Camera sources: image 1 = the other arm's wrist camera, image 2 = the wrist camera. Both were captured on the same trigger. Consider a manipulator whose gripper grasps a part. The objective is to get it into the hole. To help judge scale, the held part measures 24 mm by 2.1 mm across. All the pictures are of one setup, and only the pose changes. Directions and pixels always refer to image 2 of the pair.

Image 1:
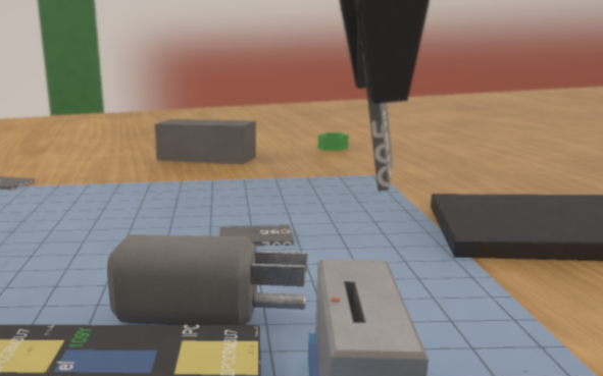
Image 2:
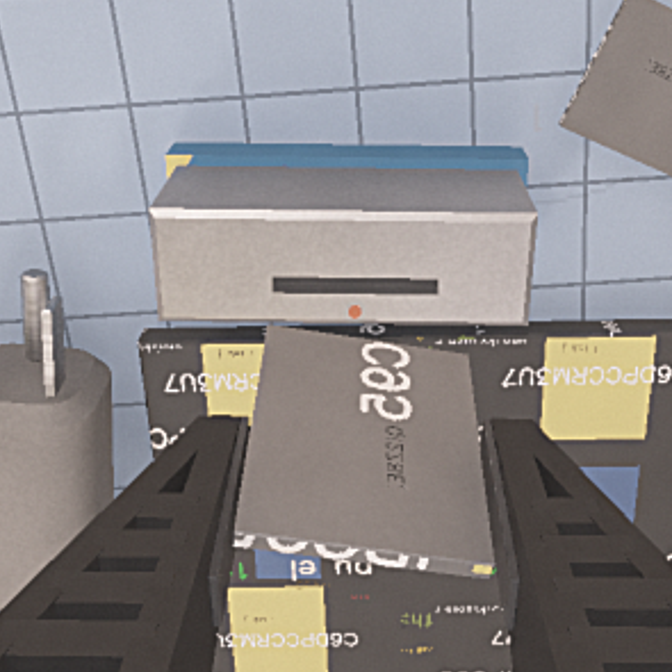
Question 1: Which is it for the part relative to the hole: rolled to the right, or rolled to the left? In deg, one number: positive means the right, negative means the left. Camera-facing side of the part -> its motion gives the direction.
10
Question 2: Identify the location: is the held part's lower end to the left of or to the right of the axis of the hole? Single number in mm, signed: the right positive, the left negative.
1.8
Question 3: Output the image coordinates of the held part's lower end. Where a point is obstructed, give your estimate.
(367, 345)

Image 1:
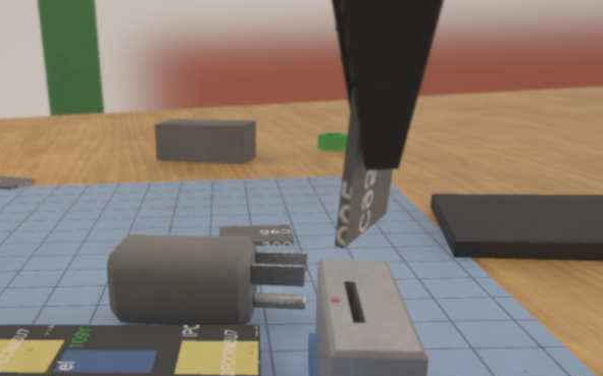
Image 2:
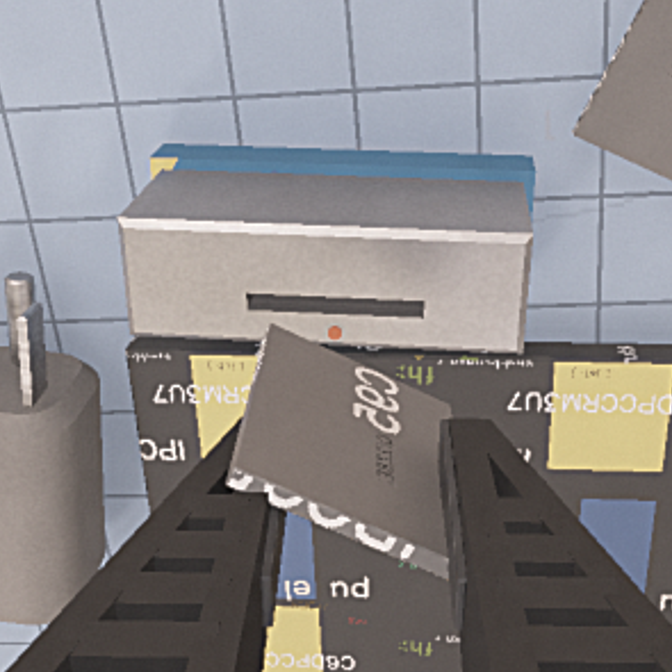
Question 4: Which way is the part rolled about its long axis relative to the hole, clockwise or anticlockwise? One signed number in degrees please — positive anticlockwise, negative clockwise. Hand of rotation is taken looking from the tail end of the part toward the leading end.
-26
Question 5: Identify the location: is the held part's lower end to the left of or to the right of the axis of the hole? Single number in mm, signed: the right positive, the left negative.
4.7
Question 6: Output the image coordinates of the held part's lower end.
(358, 370)

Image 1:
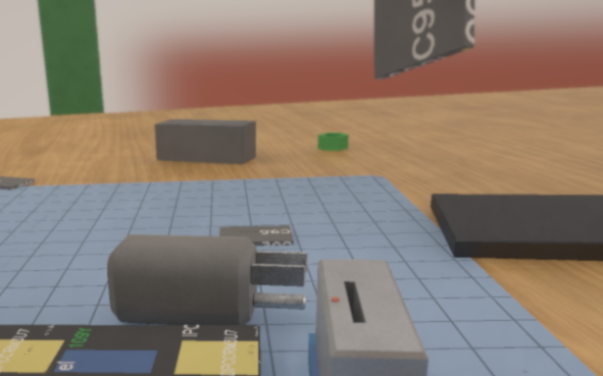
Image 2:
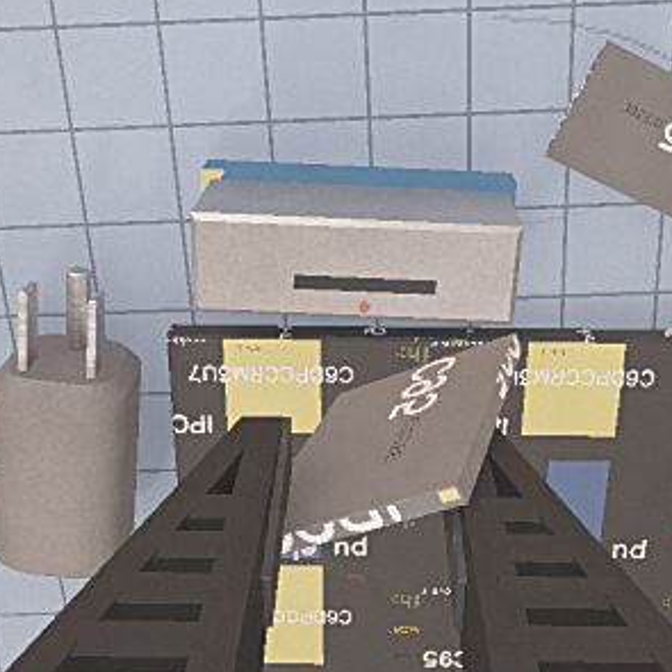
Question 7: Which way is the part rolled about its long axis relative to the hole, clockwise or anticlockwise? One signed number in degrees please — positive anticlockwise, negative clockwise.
30
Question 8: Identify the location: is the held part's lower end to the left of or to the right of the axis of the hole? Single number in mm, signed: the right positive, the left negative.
8.2
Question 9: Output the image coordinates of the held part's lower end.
(427, 371)

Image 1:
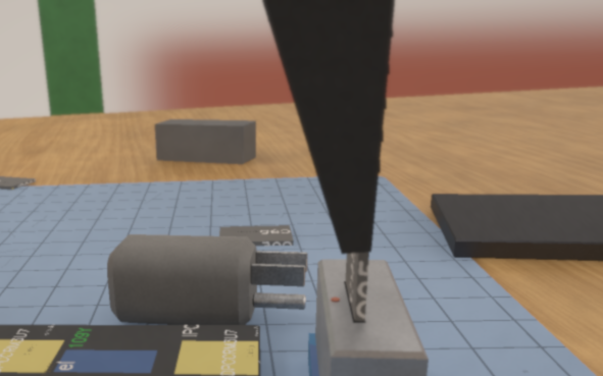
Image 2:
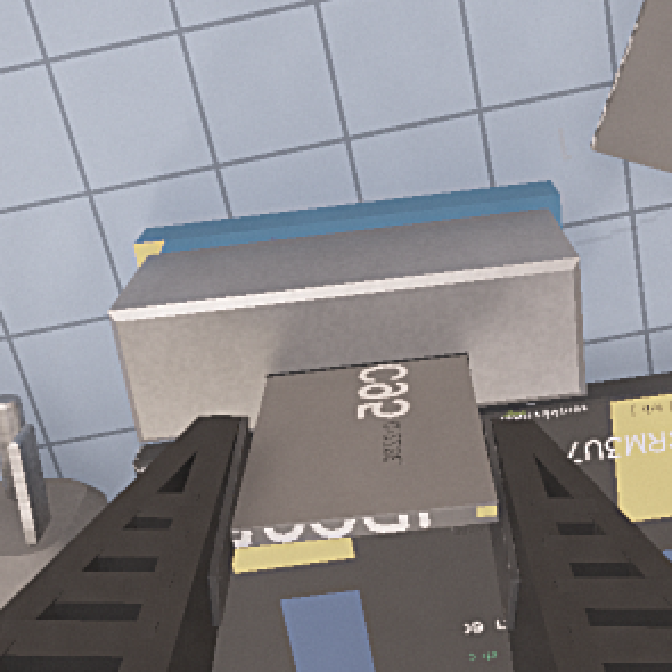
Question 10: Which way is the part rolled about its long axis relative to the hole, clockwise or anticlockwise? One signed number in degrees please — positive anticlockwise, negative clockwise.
0
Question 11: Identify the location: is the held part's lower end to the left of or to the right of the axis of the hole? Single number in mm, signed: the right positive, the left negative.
0.0
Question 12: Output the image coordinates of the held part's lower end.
(367, 373)
